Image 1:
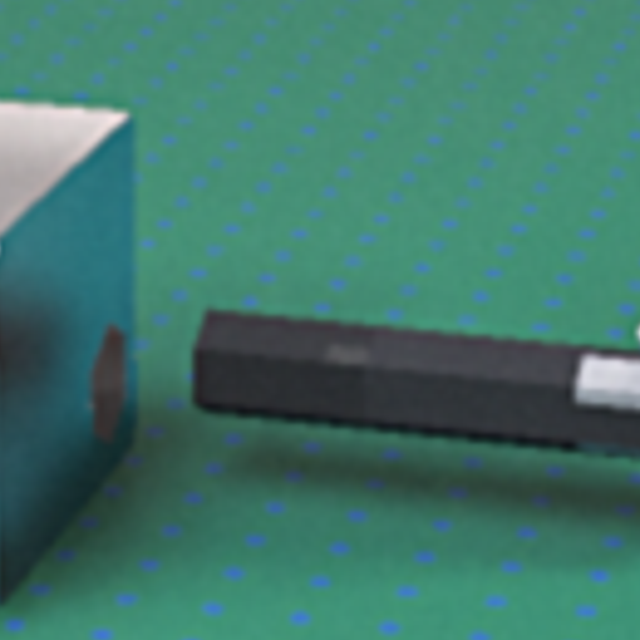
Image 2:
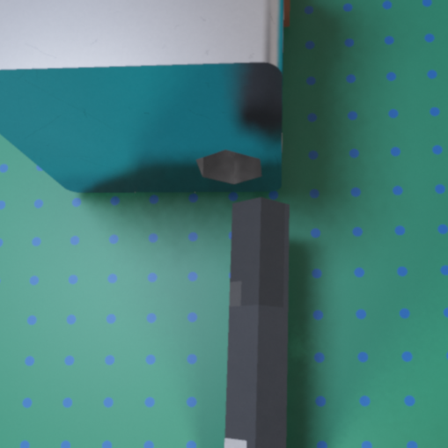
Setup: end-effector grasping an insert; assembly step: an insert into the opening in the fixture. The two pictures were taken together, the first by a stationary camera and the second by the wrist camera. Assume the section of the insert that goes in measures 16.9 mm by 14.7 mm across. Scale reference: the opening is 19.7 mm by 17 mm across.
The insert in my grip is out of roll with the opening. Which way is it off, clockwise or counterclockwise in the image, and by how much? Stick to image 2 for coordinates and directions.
Clockwise, by 3°.

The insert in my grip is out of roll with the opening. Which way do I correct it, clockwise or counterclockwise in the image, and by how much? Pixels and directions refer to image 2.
Counterclockwise, by 3°.

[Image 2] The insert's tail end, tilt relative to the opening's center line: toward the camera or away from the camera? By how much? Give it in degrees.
0°

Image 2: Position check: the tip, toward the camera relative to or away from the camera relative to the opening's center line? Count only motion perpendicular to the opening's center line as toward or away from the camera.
toward

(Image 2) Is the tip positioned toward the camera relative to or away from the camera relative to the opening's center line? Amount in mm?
toward, 2 mm
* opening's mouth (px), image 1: (109, 382)
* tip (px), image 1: (205, 361)
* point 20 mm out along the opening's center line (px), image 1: (235, 395)
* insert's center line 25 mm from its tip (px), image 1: (364, 377)
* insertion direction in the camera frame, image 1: [-0.95, -0.08, 0.31]
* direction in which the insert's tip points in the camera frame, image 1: [-0.94, -0.08, 0.32]
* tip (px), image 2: (260, 210)
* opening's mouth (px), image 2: (230, 168)
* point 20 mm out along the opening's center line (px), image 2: (228, 238)
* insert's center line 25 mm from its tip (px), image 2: (258, 302)
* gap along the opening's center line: 13 mm
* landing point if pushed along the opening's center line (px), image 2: (261, 164)
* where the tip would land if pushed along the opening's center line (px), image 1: (126, 353)

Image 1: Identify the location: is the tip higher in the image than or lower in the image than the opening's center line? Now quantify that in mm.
higher, 5 mm

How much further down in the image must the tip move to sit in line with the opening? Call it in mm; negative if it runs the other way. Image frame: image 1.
+5
